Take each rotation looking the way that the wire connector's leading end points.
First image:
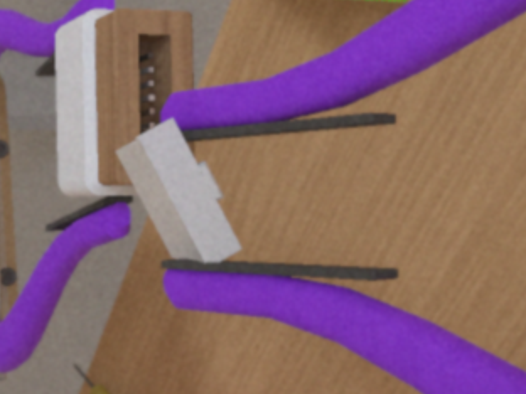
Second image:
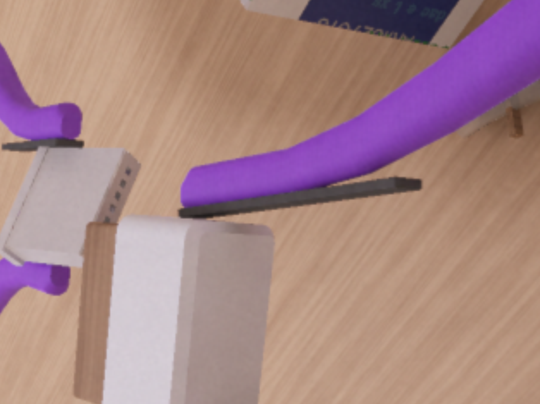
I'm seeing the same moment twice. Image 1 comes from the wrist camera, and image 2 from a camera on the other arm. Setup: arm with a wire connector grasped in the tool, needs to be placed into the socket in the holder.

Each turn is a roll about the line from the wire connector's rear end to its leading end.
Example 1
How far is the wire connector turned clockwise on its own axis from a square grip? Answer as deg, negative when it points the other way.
-27
